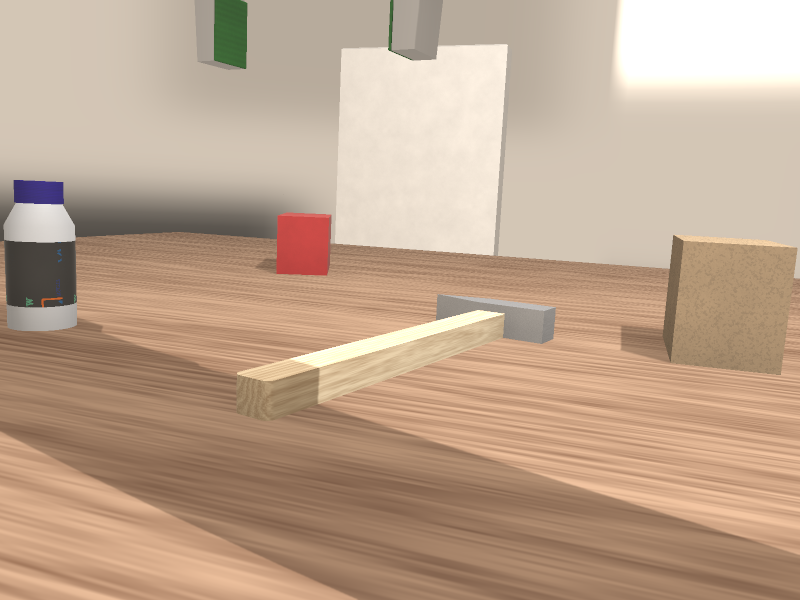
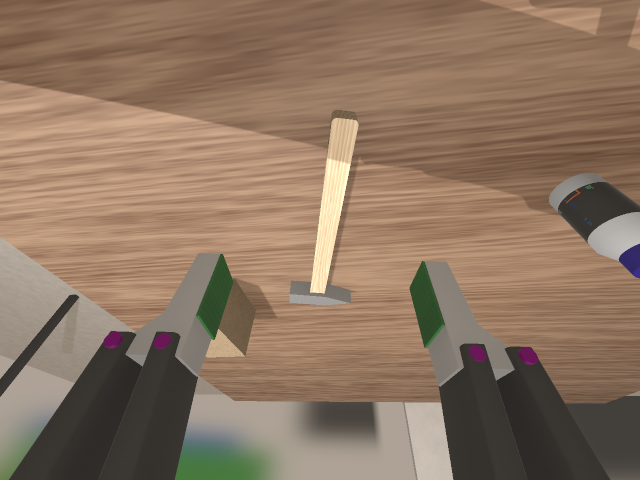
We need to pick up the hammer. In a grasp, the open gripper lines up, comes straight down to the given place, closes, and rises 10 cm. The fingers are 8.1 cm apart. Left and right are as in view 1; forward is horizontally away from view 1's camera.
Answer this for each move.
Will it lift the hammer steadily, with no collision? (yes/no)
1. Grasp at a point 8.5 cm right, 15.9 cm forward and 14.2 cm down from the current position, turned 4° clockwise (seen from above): yes
